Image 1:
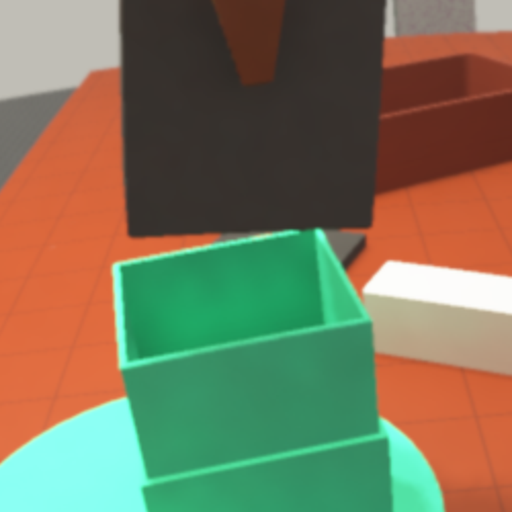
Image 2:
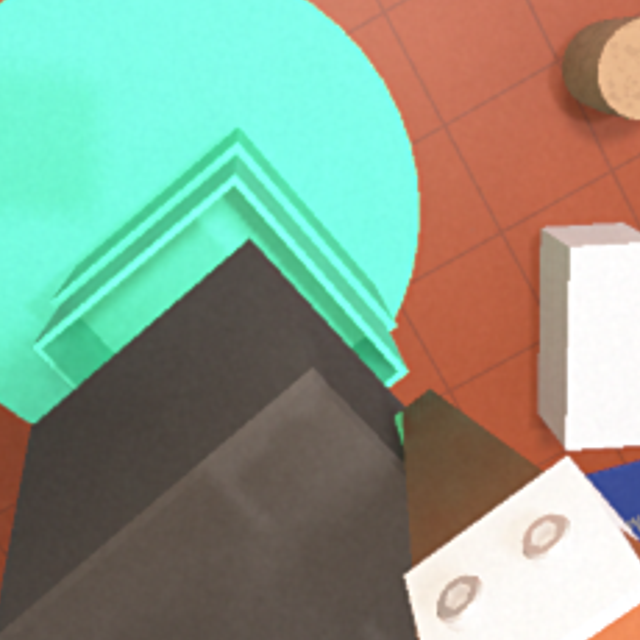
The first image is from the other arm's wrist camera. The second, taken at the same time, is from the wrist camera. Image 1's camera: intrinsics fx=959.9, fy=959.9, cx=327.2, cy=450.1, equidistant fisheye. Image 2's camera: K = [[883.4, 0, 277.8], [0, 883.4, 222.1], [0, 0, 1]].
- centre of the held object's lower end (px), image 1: x=236, y=199
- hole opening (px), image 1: x=230, y=288
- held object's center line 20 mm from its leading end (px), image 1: x=237, y=121
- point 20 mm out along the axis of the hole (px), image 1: x=219, y=218
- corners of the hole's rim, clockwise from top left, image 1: x=118, y=265, x=314, y=229, x=364, y=318, x=126, y=363
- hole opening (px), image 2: x=221, y=360
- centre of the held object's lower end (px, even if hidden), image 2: x=233, y=422
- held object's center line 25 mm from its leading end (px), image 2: x=251, y=493
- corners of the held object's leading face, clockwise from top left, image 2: x=38, y=423, x=248, y=242, x=413, y=421, x=220, y=583
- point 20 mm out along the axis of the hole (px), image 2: x=219, y=396
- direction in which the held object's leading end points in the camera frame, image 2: [-0.17, -0.28, 0.94]
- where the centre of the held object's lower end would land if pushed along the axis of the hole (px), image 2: x=234, y=376
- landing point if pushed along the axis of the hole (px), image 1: x=248, y=285
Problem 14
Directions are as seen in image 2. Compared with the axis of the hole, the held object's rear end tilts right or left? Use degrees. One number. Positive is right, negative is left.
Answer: 8
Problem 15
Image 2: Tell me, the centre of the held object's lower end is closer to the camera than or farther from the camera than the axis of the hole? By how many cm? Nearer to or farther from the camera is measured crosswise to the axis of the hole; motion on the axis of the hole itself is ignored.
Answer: 0.4 cm farther
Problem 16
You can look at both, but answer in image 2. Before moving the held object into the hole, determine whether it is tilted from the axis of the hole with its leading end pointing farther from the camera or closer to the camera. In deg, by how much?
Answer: 4° closer
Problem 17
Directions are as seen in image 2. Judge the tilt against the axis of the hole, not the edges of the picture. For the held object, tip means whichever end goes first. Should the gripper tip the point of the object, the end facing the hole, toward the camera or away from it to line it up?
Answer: Away from it
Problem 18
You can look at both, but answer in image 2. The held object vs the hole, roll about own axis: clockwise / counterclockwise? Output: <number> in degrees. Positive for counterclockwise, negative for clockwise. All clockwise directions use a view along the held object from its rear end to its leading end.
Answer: 0
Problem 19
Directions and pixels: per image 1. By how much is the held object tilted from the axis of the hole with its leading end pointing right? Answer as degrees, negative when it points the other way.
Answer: -8
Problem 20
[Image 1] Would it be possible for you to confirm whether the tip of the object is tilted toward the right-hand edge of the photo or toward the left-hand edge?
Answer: It is tilted toward the left-hand edge.
